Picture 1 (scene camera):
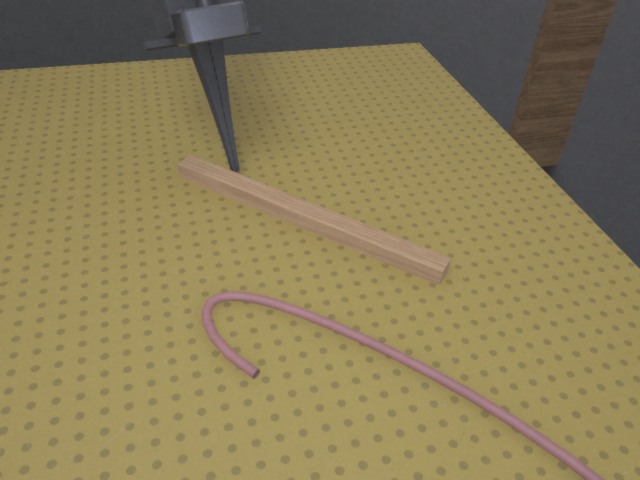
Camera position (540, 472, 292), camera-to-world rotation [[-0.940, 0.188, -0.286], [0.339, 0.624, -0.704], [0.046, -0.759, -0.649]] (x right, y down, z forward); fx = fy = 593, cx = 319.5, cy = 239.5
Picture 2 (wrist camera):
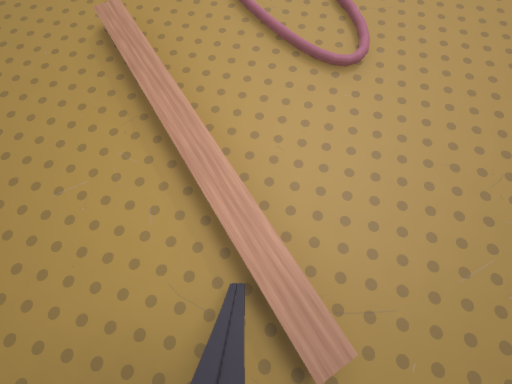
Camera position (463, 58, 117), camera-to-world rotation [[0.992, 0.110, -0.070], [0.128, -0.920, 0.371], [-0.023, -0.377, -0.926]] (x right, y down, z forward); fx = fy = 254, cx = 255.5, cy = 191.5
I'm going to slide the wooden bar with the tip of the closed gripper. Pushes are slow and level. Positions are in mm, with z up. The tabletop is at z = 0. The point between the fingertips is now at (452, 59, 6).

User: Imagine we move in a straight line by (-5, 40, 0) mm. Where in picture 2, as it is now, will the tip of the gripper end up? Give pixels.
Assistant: (240, 196)

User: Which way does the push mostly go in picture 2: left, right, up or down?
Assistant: up

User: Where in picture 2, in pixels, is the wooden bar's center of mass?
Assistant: (189, 136)

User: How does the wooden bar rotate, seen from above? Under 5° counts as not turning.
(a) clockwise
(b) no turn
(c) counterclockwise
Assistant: c
